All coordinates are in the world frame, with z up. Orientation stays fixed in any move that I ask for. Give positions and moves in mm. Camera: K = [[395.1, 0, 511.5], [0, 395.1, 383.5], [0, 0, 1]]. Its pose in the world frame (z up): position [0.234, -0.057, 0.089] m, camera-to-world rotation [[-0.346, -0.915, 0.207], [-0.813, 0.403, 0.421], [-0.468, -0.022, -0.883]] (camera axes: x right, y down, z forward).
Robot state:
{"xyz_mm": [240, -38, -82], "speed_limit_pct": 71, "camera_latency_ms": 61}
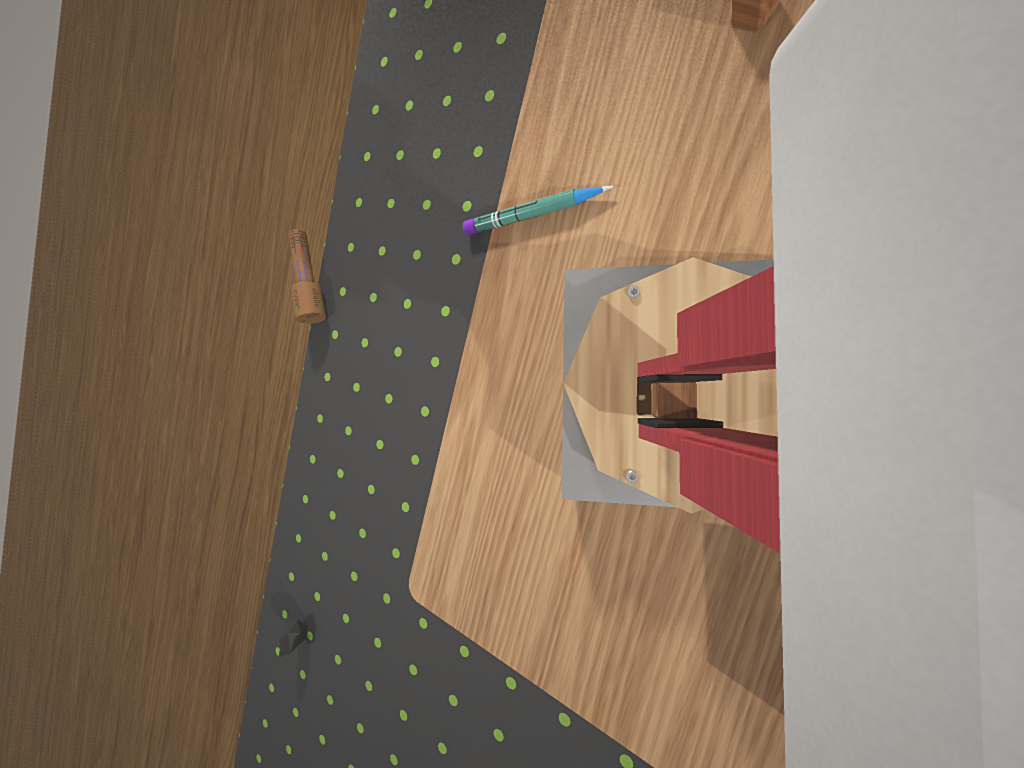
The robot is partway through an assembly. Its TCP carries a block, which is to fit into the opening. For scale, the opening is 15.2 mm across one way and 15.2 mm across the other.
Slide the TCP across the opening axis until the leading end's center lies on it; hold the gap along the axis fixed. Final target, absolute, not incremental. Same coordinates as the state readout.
[242, -33, -80]
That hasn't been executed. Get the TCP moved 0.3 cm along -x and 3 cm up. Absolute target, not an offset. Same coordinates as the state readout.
[237, -38, -52]
